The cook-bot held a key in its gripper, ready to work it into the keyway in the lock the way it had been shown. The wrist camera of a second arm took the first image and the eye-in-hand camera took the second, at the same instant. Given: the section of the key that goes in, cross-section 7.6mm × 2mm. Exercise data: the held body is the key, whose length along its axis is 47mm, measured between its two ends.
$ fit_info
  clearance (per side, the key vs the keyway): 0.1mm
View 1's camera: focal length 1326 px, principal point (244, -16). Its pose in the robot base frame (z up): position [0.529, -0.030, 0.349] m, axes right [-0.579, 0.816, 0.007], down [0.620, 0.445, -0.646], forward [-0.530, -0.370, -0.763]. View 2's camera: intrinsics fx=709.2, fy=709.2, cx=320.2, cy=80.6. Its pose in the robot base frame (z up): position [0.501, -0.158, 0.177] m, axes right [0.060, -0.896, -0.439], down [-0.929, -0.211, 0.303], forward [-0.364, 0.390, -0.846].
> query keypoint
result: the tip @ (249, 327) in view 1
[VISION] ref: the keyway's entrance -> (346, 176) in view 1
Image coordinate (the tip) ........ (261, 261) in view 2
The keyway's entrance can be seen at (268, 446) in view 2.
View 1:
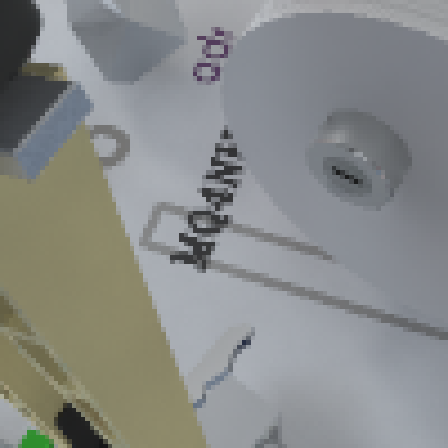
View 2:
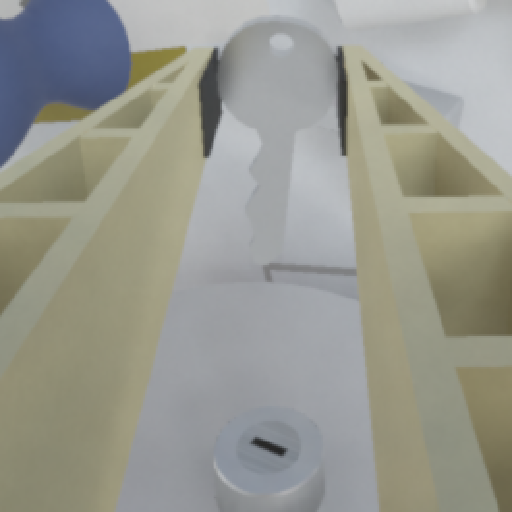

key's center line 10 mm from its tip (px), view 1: (220, 361)
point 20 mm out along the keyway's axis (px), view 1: (305, 240)
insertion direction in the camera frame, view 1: [0.52, -0.65, 0.56]
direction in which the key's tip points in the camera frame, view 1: [0.62, -0.60, 0.51]
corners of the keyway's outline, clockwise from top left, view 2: (255, 436), (287, 449), (282, 457), (249, 444)
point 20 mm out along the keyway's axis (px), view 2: (265, 369)
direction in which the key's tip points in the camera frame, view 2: [-0.11, 0.92, 0.38]
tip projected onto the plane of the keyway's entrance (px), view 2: (268, 446)
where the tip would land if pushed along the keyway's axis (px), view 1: (346, 176)
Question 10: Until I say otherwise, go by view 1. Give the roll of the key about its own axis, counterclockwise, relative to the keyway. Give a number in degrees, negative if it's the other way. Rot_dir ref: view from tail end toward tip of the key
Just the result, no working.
27
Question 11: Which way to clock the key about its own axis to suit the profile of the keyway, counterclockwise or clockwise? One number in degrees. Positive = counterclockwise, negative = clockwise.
-27
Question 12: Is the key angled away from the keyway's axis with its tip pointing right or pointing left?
right
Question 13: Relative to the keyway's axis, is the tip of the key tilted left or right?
right
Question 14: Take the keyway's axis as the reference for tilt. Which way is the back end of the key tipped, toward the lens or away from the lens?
Away from the lens
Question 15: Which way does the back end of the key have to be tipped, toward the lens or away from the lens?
Toward the lens
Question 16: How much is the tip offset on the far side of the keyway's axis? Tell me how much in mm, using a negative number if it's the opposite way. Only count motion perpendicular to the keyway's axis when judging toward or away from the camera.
0.0
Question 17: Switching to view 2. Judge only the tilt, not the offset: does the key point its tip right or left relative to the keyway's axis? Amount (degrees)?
6° left
